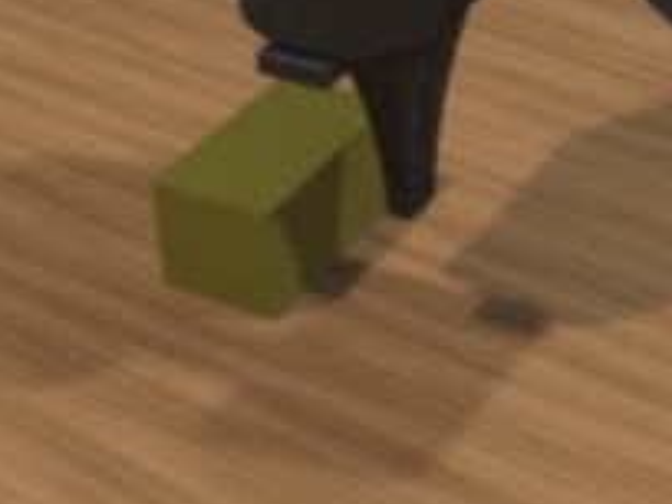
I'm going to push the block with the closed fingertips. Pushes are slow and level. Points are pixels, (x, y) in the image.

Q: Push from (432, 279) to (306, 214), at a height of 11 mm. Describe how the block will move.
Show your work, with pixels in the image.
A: In the image, it goes mostly left.
The center of mass is at (281, 190). Projected to the push's height, it's at (282, 204).
The push's line passes through the center of mass.
Pushing left, through the center of mass, slides it with almost no turn.
Answer: It slides along with almost no turn.
